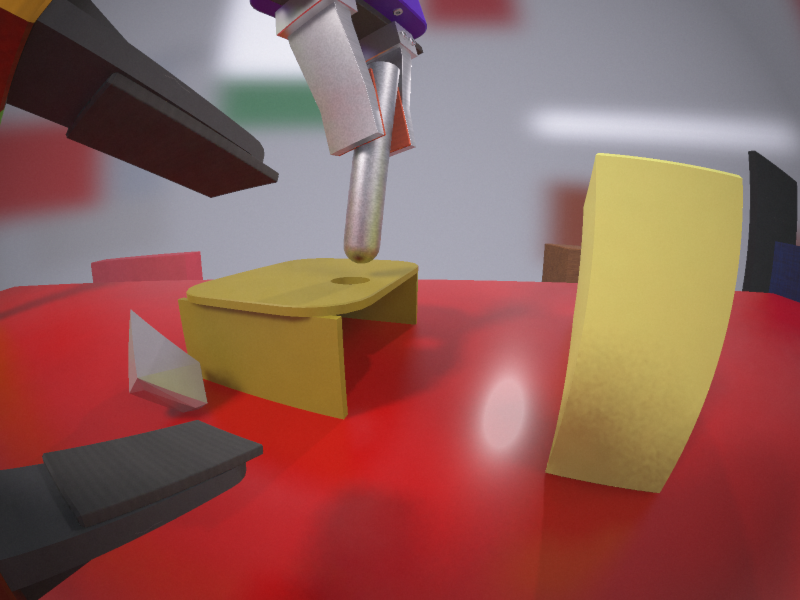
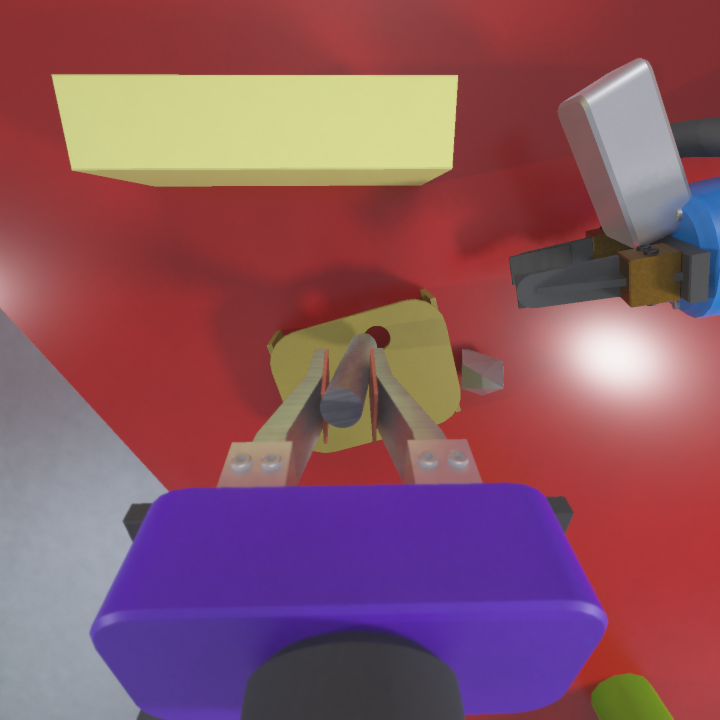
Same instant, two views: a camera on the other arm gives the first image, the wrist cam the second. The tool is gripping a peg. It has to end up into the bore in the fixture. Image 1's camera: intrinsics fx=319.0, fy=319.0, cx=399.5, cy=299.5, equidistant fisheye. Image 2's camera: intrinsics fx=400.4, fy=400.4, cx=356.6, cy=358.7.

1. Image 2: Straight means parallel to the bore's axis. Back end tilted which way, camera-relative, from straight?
Toward the camera.
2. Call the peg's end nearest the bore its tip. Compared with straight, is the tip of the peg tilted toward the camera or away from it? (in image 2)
The tip is tilted 3° away from the camera.
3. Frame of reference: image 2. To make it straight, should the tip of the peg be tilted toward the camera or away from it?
The tip should be tilted 3° toward the camera.
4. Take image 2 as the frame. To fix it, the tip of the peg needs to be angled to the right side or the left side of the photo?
It needs to be angled to the left side.
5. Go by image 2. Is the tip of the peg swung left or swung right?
It's swung right.
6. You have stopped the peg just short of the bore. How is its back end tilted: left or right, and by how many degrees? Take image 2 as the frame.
Left, 7°
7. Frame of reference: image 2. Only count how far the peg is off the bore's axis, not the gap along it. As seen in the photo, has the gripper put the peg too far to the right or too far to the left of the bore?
It has put it too far to the left.
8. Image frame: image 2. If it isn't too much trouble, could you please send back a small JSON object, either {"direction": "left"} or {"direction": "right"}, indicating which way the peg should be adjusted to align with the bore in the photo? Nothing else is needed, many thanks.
{"direction": "right"}
